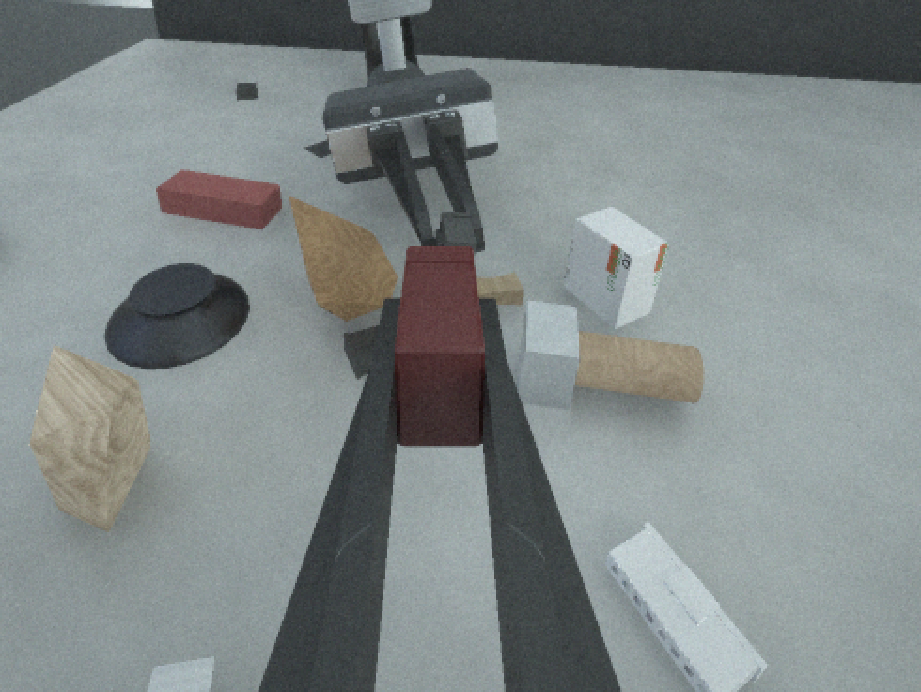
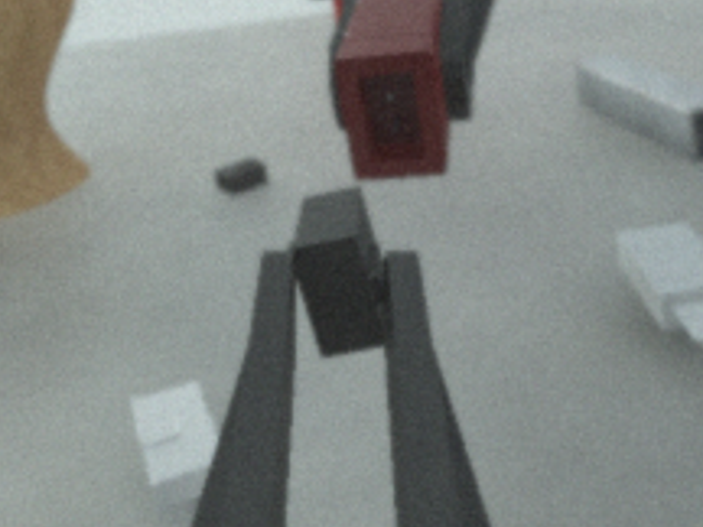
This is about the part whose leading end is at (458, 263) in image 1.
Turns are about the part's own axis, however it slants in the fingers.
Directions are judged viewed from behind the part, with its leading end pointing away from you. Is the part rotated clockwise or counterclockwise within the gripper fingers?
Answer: Counterclockwise
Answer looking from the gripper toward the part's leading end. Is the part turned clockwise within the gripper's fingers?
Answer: No
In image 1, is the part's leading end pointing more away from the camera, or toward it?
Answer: Toward
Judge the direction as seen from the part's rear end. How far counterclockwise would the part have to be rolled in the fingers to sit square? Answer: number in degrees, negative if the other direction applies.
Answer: -15
